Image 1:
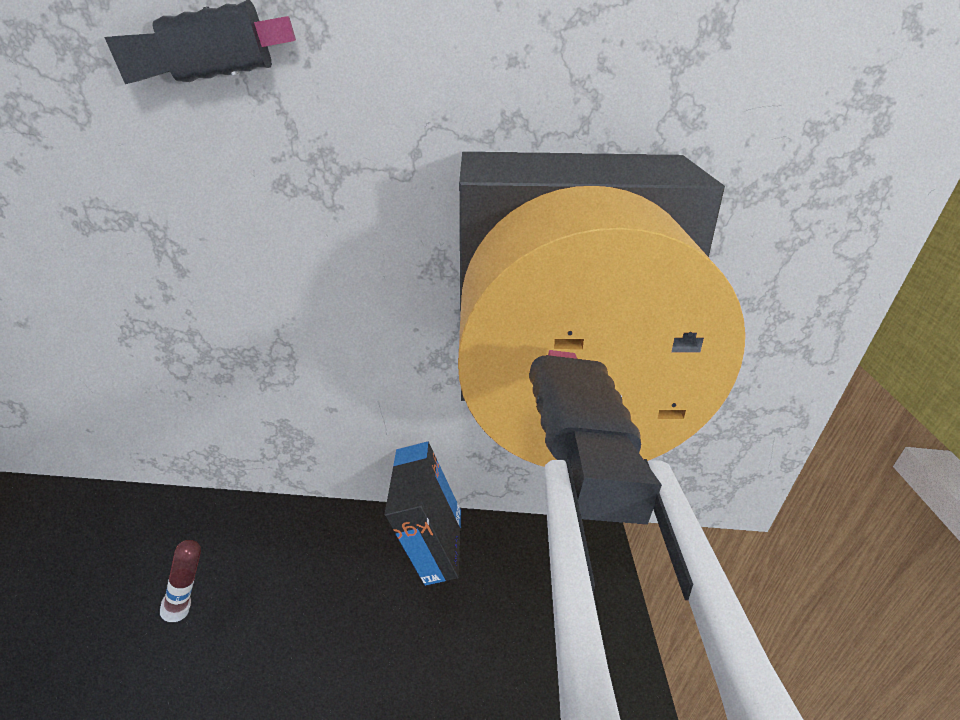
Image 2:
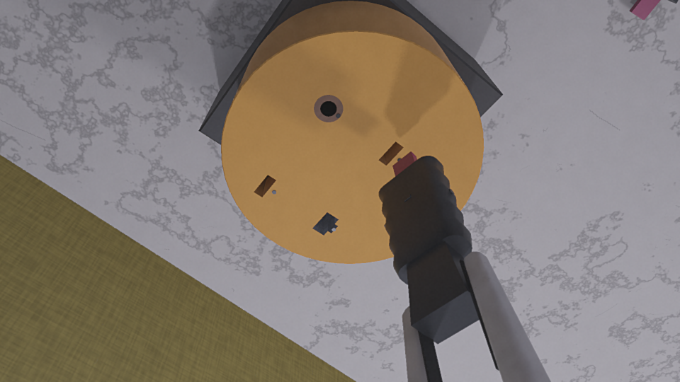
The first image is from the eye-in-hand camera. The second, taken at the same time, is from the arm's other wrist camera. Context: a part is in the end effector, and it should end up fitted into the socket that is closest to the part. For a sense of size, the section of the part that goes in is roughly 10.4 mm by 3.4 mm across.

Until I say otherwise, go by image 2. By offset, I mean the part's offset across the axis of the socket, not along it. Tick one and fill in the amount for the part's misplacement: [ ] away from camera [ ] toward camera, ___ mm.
Toward camera, 1.4 mm
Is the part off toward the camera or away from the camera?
toward the camera
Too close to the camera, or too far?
Too close.
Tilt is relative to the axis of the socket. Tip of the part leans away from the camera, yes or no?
No
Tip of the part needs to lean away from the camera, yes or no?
Yes
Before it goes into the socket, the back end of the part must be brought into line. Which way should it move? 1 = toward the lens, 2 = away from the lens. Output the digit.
1
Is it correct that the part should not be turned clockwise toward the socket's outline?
Yes
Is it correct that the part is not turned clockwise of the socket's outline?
No
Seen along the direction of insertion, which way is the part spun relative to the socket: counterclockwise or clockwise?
It's spun clockwise.
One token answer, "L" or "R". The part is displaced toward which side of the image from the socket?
R
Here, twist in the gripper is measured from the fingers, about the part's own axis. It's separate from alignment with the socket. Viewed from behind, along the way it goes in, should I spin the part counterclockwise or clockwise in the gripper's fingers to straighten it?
counterclockwise
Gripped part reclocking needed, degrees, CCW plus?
+8°
